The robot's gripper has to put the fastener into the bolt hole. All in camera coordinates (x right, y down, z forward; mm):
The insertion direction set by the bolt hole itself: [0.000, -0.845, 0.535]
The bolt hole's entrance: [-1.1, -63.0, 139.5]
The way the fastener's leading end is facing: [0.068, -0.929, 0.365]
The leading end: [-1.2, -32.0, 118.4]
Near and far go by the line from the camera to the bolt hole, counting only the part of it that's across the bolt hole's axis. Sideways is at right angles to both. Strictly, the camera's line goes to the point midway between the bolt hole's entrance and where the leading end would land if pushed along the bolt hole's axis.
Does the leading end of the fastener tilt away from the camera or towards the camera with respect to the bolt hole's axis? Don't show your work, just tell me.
towards

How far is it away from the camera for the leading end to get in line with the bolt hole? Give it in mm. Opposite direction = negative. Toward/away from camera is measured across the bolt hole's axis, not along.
+1.3

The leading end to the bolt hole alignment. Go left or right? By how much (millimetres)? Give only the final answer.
right, 0.1 mm

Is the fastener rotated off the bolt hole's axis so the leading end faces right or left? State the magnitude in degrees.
right, 4°
